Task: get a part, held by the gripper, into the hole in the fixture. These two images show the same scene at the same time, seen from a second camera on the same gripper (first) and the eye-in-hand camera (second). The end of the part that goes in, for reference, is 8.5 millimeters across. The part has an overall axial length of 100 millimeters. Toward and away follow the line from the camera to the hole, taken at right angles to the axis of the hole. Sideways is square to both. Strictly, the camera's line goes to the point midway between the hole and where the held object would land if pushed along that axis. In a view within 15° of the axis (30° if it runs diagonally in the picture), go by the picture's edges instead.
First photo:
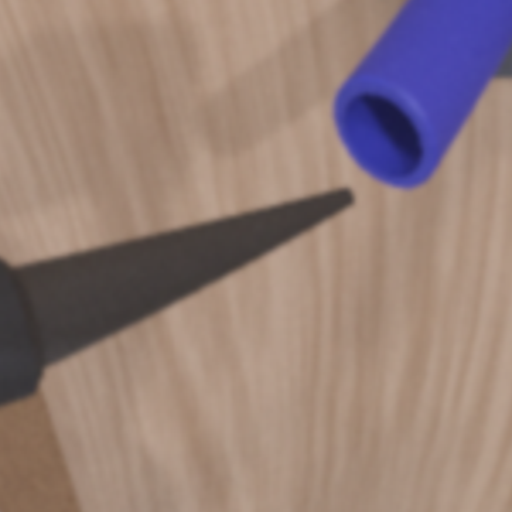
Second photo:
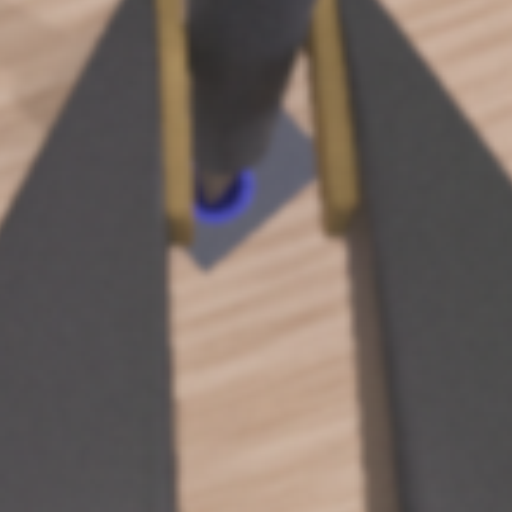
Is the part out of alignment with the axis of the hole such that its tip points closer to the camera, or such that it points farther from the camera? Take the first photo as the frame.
Closer
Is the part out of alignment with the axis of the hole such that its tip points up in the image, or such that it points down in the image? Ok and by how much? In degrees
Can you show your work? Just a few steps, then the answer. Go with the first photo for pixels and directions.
Tip at (349, 196)
30 mm back along its center line: (55, 308)
If it were straight, that would be at (137, 434)
The difference has a component of 148.9 px up in the image
At about 12.83 px/mm, that's 148.9 / 12.83 = 11.6 mm
Its tail end leans asin(11.6 / 30) = 23° that way, so its tip points down in the image
=> Down, 23°
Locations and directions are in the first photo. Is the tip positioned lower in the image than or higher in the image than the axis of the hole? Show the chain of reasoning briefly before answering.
Tip at (349, 196), hole at (382, 136)
Gap along the axis ≈ 8.0 mm
Pushed straight in, it lands at (387, 144)
Its miss has a component of 9.2 px down in the image
Scale that way ≈ 10.76 px/mm
Offset = 9.2 / 10.76 = 0.9 mm
=> Lower
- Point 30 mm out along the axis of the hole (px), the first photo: (199, 355)
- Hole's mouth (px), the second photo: (214, 185)
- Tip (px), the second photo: (211, 197)
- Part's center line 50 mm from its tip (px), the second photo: (233, 85)
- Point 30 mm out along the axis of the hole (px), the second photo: (215, 217)
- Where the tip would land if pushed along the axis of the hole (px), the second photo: (211, 190)
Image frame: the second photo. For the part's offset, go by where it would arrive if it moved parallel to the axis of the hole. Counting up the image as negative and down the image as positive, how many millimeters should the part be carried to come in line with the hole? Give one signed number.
-0.8 mm
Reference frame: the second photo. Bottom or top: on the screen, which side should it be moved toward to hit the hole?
top
